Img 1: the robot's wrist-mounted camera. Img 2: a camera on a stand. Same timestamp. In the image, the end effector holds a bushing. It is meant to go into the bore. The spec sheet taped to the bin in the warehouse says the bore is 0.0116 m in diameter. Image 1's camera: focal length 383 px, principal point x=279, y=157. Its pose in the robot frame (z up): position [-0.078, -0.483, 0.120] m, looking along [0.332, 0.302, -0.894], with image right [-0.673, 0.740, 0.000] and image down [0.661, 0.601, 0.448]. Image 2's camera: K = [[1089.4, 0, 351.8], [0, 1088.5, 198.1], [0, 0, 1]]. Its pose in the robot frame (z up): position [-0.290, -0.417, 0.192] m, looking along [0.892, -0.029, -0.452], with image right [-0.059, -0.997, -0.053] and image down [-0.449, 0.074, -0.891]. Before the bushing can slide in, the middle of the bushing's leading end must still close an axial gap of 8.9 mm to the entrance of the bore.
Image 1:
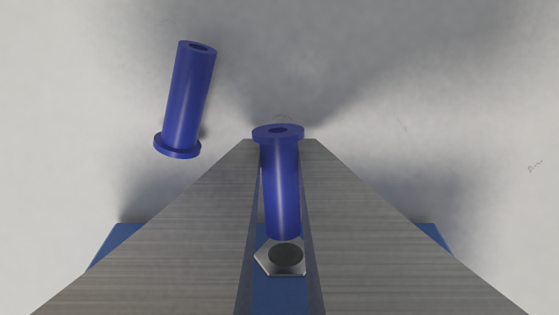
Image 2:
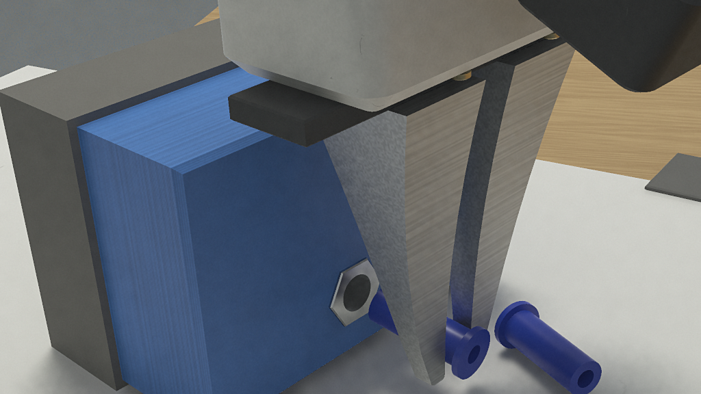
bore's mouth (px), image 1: x=285, y=254
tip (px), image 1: x=283, y=231
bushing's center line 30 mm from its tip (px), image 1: x=278, y=140
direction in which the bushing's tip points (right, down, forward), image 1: [0.05, 0.94, 0.34]
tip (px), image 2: x=381, y=303
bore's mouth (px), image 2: x=357, y=292
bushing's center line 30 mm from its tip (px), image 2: x=464, y=349
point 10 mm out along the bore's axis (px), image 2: x=382, y=304
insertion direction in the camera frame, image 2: [-0.71, -0.28, 0.64]
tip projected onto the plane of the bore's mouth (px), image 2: x=358, y=293
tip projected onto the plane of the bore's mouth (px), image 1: x=283, y=253
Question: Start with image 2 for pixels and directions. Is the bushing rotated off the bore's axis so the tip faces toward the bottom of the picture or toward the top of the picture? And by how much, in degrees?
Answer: up, 3.0°
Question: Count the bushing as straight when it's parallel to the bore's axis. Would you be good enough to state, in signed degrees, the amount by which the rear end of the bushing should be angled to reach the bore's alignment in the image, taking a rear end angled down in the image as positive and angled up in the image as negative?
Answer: -3.0°
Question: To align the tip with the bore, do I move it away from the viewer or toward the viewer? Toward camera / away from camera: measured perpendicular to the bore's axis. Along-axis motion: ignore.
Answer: toward
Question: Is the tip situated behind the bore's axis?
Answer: yes
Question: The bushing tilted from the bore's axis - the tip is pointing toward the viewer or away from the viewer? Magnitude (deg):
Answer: toward, 6.7°
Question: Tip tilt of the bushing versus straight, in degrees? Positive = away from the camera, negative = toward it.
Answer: -6.7°
